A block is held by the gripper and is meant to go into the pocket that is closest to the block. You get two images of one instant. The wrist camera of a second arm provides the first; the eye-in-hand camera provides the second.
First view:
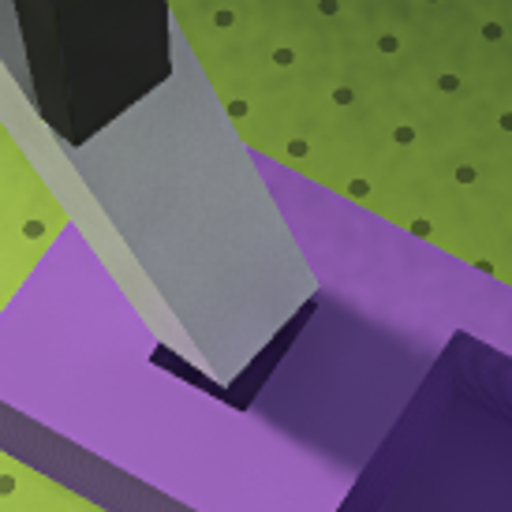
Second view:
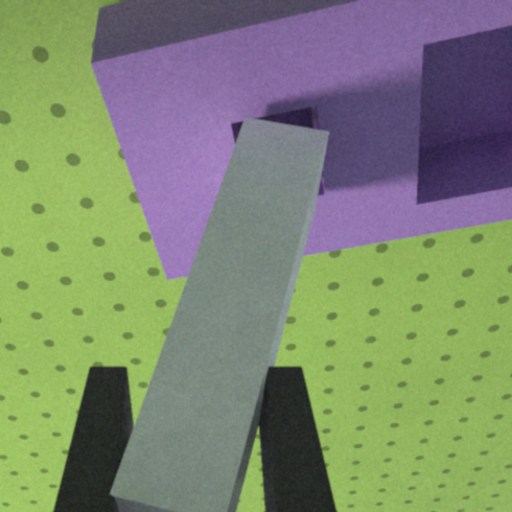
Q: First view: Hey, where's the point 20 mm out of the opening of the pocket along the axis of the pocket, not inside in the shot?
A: (217, 248)
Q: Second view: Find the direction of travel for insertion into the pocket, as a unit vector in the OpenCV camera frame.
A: [-0.02, -0.80, 0.59]
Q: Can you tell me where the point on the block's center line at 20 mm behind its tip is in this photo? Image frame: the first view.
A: (176, 216)
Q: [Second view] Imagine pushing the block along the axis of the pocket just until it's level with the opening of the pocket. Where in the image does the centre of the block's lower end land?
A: (280, 155)
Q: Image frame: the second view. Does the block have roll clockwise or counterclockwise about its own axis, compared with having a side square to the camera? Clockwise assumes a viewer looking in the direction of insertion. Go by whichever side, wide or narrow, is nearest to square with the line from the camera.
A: counterclockwise
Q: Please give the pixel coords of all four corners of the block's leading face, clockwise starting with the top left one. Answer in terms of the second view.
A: (245, 116), (329, 131), (315, 210), (241, 196)
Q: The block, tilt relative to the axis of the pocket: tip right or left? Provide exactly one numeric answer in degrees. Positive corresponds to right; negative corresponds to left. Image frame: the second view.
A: 18
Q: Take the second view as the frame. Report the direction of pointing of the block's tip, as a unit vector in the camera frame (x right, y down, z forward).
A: [0.26, -0.85, 0.46]
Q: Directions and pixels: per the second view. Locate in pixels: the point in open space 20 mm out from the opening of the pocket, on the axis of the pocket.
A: (289, 226)
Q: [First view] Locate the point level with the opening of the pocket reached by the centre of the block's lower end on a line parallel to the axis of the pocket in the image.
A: (239, 326)
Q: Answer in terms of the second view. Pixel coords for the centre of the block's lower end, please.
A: (282, 166)
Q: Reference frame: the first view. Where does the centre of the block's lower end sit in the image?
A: (236, 312)
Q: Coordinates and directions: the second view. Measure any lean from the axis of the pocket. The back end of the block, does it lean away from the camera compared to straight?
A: Yes
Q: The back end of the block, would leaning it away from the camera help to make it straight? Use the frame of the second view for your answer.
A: No
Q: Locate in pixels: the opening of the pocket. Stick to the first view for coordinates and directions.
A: (233, 332)
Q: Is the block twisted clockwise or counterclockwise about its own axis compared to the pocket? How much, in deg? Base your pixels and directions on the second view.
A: 12 degrees clockwise
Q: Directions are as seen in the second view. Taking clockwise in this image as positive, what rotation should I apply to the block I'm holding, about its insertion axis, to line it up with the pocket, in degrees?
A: -12°
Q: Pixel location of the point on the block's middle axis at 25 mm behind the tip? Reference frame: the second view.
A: (252, 262)
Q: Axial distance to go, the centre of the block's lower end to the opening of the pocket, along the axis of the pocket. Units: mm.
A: 3.6 mm
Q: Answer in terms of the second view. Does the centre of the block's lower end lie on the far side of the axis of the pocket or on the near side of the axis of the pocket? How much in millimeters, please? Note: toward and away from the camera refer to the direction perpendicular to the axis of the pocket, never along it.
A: 1.2 mm to the near side
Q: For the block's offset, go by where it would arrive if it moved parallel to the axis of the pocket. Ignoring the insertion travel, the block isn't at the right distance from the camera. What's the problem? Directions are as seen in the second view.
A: It's too close to the camera.
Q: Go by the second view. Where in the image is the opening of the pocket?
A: (280, 160)
